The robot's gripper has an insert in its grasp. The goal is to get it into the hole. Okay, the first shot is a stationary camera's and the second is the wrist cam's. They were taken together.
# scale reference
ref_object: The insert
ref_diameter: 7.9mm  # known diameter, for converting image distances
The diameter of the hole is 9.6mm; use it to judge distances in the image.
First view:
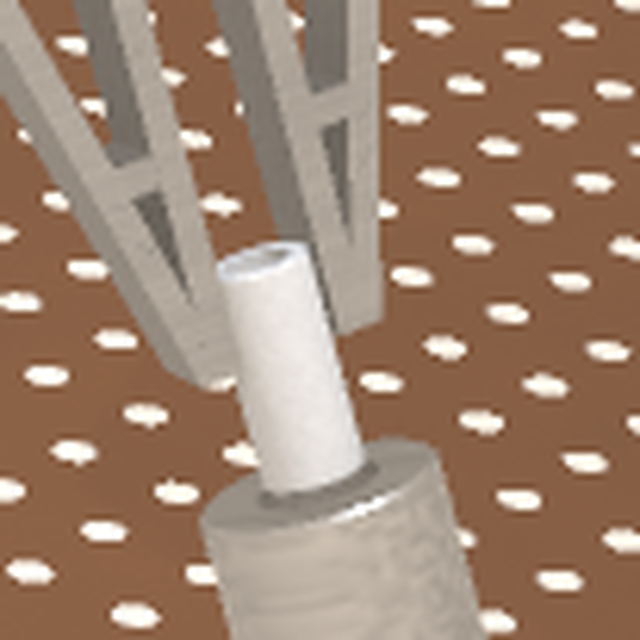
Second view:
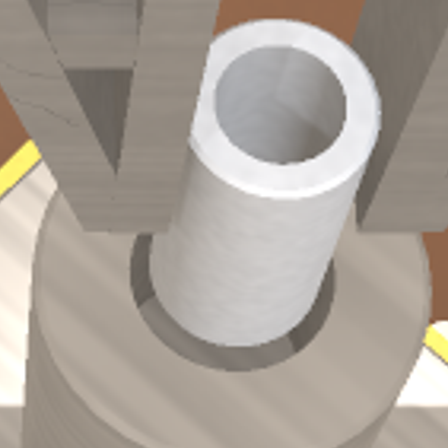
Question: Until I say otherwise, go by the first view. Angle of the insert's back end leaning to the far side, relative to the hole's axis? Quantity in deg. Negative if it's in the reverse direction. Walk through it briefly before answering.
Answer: If it were straight, the insert would be seen about 74° from end-on
It's seen about 73° from end-on
Its back end leans 74 - 73 = 1° to the near side, so its leading end points to the far side
Answer: -1
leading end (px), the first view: [314, 472]
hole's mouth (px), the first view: [317, 484]
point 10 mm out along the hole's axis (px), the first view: [283, 361]
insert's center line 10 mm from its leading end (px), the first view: [280, 348]
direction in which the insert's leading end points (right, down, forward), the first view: [0.29, 0.88, 0.37]
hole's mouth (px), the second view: [232, 274]
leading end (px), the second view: [234, 266]
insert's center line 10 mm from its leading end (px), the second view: [259, 177]
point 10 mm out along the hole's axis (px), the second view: [257, 187]
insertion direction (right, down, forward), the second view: [0.00, 0.42, 0.91]
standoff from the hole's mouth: 1.0 mm
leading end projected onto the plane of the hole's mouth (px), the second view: [232, 274]
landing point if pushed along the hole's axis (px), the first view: [317, 484]
